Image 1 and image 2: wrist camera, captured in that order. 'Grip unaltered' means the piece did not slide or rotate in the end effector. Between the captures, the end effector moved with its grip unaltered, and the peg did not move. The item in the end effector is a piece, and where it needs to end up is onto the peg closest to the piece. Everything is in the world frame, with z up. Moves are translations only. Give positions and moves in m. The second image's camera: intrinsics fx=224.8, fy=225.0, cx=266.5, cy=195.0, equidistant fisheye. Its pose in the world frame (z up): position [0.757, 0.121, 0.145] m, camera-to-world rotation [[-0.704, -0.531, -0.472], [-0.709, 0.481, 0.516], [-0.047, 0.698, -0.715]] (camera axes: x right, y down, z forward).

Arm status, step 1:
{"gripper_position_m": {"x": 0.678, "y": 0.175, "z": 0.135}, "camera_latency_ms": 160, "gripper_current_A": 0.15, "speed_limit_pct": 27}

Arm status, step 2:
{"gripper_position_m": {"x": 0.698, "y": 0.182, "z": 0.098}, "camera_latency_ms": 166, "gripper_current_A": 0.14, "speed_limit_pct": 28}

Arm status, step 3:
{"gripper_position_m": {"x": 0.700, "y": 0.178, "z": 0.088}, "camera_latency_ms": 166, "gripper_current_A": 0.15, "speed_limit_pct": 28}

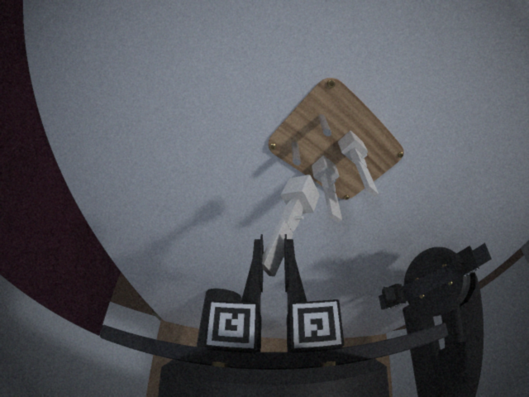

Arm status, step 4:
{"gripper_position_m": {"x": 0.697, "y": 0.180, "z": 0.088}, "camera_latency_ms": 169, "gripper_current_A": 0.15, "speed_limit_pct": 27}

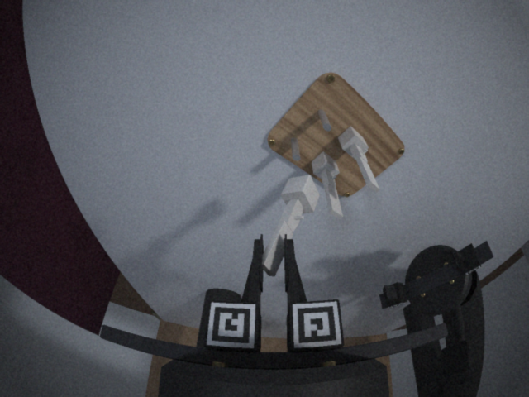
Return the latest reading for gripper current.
0.15 A
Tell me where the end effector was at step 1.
{"x": 0.678, "y": 0.175, "z": 0.135}
